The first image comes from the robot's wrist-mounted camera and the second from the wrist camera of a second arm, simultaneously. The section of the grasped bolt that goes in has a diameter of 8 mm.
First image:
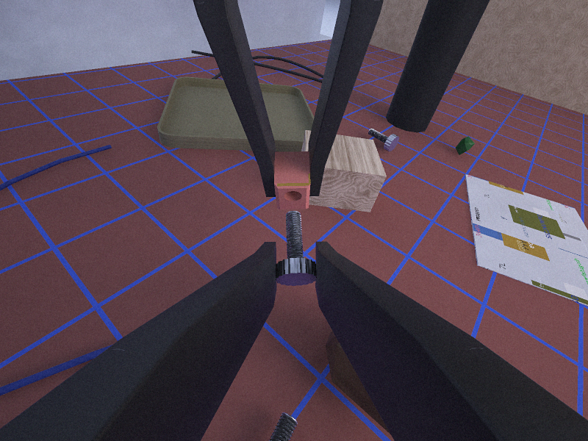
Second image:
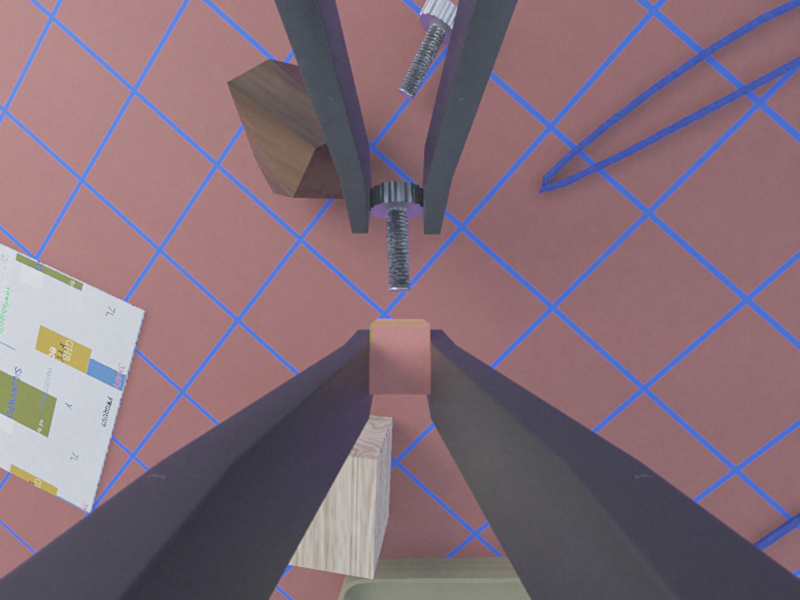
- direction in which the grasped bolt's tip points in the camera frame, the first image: [-0.04, -0.86, 0.50]
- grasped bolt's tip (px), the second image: (399, 290)
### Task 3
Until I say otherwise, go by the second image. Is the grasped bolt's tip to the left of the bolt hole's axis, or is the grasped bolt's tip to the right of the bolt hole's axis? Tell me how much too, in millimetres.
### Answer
0.1 mm right
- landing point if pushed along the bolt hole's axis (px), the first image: (292, 197)
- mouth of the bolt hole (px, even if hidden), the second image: (399, 320)
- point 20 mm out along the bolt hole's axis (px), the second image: (399, 262)
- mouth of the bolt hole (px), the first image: (293, 196)
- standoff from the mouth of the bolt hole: 10.3 mm
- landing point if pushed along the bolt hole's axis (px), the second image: (399, 321)
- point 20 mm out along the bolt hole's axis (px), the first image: (293, 229)
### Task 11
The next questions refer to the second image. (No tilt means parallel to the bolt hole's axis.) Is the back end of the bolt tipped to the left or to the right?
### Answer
left
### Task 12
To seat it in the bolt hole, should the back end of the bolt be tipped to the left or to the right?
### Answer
right
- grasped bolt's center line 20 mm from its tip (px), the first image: (294, 249)
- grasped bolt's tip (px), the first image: (293, 214)
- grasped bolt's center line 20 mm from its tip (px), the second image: (397, 233)
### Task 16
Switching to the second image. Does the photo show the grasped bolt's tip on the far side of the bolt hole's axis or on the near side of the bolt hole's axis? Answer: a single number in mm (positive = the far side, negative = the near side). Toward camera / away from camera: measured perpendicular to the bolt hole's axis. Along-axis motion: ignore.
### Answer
1.3
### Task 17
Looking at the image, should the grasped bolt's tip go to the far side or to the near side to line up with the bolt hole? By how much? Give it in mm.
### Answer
1.3 mm to the near side
